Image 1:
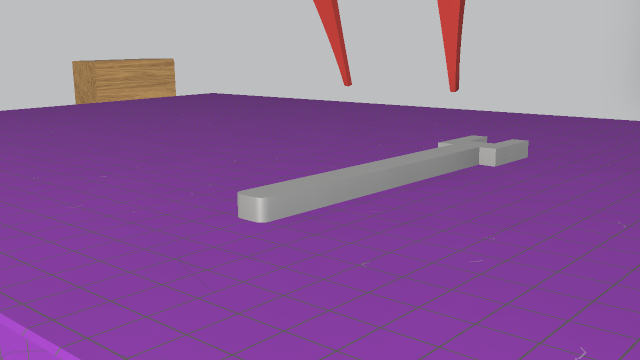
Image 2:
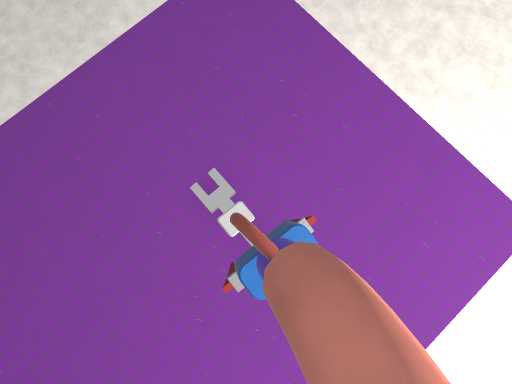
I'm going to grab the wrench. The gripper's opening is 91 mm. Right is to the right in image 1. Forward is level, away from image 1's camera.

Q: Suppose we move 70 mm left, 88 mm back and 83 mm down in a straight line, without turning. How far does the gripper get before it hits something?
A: About 110 mm
